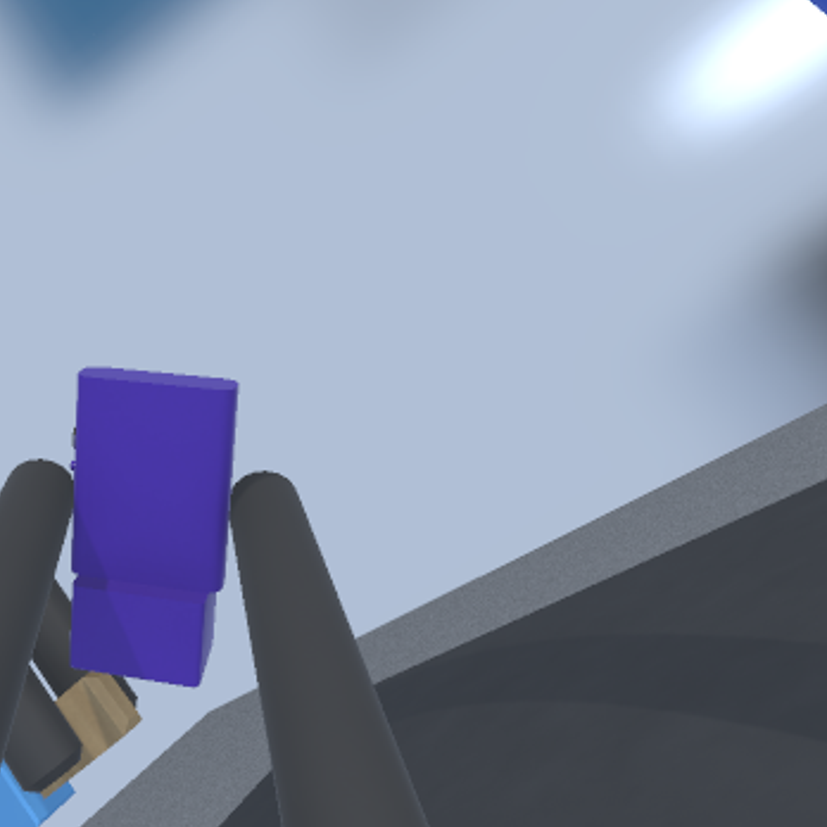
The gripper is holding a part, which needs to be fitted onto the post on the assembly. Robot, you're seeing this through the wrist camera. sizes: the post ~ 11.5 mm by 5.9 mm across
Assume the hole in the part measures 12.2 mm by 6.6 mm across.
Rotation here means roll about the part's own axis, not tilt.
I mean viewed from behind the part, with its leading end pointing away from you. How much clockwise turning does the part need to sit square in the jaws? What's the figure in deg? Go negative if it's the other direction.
-11.2
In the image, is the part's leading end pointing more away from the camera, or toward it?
Away
